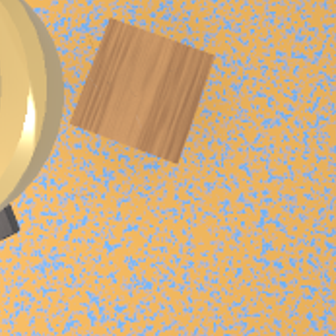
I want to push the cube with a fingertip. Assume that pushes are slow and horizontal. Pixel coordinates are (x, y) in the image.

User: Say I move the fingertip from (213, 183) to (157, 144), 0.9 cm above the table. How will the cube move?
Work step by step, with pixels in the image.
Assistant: In the image, it goes mostly left.
The center of mass is at (143, 91).
The push's line passes below the center of mass.
Pushing left, below the center of mass, turns it clockwise.
Answer: It slides, and turns clockwise by about 20° (seen from above).
